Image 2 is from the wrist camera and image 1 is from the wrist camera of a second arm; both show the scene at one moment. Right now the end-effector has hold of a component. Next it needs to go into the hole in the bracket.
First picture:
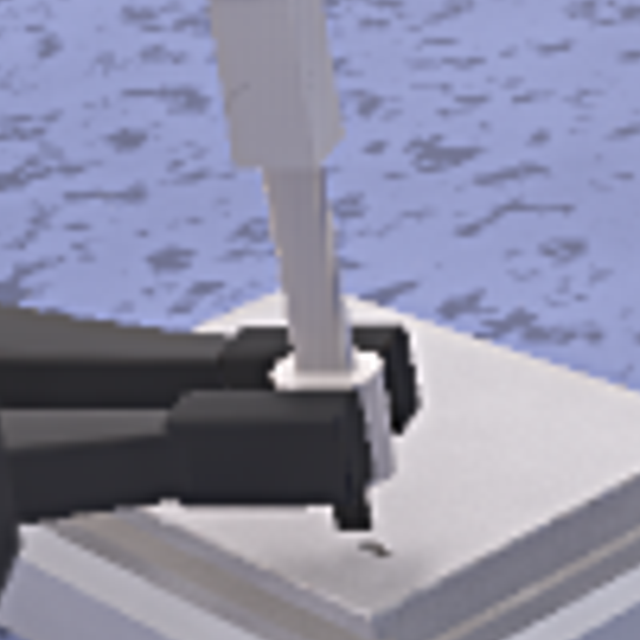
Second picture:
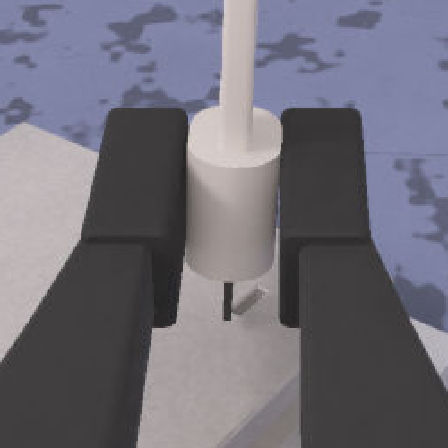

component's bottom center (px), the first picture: [355, 529]
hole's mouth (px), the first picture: [375, 547]
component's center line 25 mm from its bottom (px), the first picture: [317, 319]
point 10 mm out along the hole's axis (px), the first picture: [358, 463]
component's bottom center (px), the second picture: [227, 308]
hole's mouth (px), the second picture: [248, 300]
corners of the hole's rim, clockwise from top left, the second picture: [230, 310], [257, 286], [267, 290], [240, 314]
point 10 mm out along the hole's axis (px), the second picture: [247, 217]
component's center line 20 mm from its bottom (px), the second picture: [235, 127]
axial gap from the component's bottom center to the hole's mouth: 0.12 cm
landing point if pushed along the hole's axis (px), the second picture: [228, 318]
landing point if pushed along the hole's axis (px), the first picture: [357, 539]

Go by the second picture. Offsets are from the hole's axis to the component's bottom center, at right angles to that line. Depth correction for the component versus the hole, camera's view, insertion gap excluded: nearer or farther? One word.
farther

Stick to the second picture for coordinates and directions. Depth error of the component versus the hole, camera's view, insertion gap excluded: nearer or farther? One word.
nearer

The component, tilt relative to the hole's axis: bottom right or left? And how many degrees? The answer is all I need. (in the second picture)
3° left

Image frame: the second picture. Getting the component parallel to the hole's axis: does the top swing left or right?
left

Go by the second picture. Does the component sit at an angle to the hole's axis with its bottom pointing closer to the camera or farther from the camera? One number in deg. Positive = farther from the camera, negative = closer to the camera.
-2

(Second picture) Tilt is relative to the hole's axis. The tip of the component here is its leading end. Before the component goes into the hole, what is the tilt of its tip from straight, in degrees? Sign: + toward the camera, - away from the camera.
+2°

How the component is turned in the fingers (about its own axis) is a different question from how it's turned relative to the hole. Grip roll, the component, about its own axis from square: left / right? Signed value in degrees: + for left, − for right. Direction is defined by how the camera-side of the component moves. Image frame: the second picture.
0

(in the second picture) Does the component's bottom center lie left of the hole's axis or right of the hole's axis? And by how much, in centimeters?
0.21 cm left

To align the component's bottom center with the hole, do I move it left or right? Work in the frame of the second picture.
right

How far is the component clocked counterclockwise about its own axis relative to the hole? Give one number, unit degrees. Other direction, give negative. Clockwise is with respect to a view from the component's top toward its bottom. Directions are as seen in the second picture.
+34
